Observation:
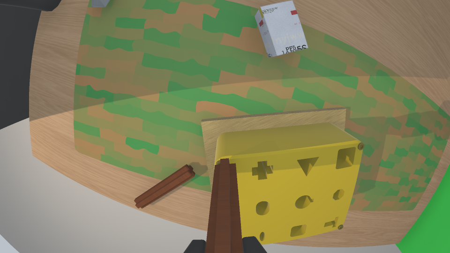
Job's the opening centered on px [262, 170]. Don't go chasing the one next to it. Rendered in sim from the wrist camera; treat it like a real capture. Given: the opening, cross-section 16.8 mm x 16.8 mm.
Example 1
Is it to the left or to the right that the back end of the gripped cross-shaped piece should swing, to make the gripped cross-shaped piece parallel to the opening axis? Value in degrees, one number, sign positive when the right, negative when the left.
+0.3

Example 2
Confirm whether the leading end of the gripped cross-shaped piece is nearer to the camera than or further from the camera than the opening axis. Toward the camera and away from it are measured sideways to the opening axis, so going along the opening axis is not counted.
Nearer
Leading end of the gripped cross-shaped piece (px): x=225, y=167
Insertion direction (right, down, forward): [0.00, -0.30, 0.95]
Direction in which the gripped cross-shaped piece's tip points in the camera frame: [0.01, -0.30, 0.95]
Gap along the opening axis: 3.8 mm
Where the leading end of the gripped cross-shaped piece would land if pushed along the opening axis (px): x=225, y=164
